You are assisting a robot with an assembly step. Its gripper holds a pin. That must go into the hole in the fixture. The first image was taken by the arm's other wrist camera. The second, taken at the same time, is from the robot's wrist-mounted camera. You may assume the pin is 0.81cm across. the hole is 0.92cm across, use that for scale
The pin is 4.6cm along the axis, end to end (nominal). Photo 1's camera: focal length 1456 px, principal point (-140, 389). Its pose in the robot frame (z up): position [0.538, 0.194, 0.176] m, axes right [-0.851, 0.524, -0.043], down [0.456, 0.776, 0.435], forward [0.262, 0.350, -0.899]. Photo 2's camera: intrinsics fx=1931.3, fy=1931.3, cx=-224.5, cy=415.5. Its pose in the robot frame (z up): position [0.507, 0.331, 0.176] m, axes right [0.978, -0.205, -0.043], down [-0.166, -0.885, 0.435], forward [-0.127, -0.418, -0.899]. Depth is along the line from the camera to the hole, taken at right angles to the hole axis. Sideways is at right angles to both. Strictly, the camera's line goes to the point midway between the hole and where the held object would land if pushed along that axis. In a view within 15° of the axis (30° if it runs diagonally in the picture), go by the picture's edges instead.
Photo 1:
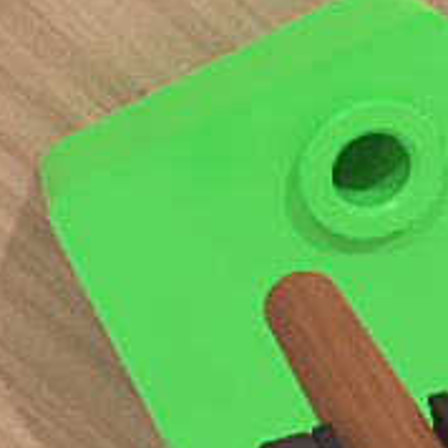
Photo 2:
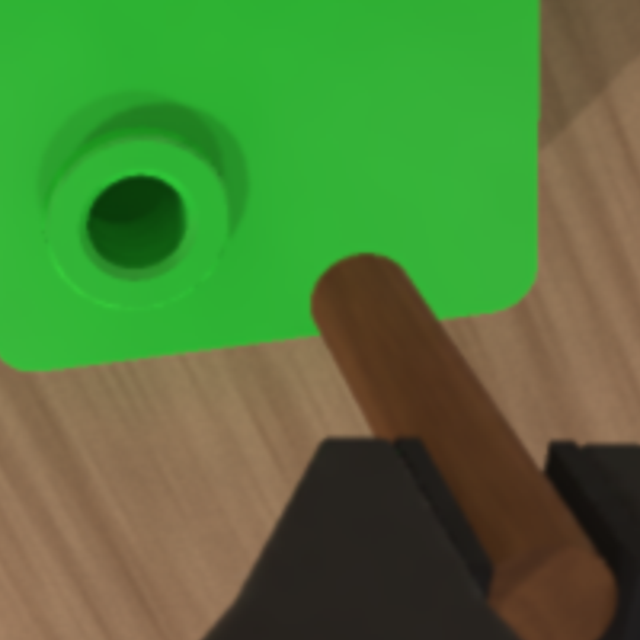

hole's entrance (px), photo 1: (373, 172)
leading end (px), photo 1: (301, 305)
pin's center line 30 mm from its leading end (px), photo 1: (380, 437)
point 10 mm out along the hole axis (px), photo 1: (397, 199)
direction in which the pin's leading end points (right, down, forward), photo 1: [0.04, -0.44, 0.90]
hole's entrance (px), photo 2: (138, 225)
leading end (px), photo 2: (361, 300)
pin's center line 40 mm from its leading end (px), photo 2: (512, 551)
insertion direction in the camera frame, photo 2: [0.04, -0.44, 0.90]
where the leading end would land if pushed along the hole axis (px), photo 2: (301, 201)
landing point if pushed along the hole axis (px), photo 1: (256, 230)

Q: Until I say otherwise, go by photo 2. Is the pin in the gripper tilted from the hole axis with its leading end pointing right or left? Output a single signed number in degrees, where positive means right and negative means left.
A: 0
